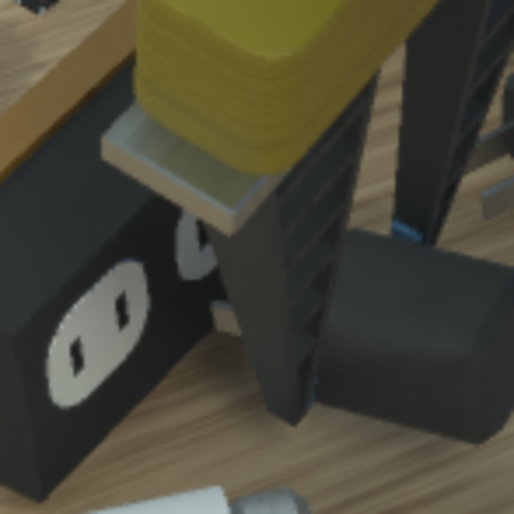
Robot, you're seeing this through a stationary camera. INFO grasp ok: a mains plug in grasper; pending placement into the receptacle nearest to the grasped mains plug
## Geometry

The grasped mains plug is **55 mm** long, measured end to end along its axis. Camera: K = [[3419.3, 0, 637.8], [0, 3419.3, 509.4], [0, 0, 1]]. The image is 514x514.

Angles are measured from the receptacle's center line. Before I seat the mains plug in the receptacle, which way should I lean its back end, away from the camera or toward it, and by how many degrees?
Toward the camera, by 3 degrees.
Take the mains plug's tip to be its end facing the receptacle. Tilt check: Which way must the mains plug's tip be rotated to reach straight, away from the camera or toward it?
The tip must be rotated 3° away from the camera.
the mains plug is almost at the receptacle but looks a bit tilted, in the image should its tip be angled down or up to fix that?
its tip should be angled up.
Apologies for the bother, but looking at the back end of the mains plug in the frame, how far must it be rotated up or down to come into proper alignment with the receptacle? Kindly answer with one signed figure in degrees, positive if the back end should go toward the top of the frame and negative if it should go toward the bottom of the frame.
-10°
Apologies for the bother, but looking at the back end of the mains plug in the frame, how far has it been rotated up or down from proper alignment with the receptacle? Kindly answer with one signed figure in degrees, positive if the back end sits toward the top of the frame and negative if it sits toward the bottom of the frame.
+10°
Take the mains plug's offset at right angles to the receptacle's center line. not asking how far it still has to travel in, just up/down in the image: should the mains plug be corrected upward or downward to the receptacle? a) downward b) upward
b
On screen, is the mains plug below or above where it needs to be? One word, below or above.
below
